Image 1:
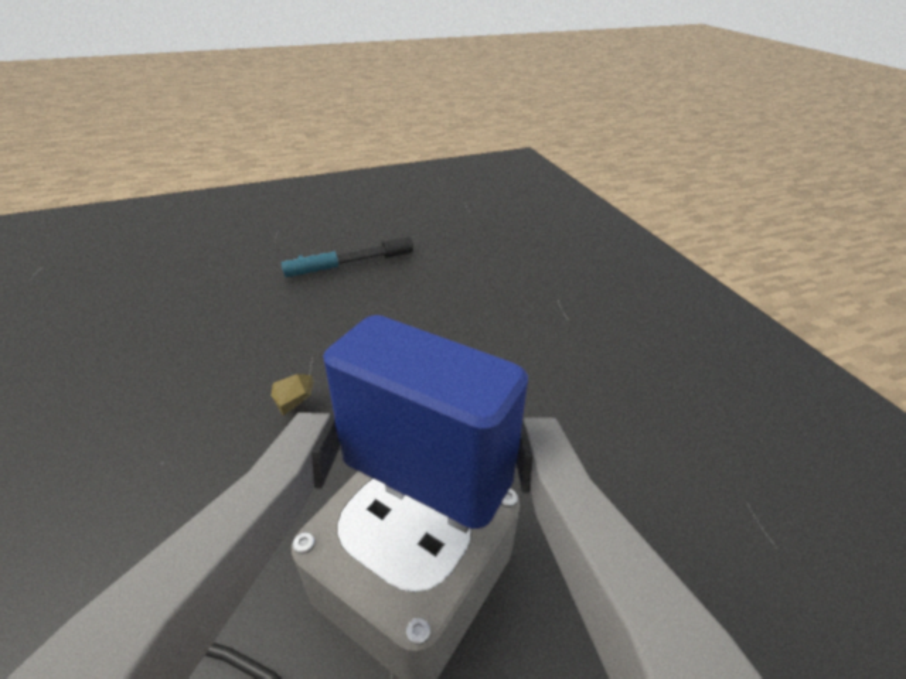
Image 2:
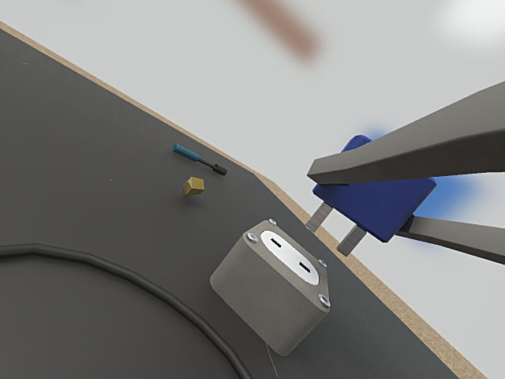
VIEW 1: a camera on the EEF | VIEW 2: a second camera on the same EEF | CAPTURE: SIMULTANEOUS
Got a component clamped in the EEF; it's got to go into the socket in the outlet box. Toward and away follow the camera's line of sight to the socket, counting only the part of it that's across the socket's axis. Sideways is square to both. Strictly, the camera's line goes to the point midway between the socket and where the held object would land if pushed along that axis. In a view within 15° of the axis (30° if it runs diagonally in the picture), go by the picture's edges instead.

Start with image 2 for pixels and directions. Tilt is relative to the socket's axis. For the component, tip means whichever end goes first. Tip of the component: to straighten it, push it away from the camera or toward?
Away
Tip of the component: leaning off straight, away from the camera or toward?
Toward
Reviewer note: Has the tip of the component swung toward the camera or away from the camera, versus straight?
The tip has swung 2° toward the camera.
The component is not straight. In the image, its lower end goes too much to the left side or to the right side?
right
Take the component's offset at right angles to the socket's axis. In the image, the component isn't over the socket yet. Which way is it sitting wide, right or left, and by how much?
Right, 10 mm
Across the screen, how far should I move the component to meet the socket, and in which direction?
10 mm to the left
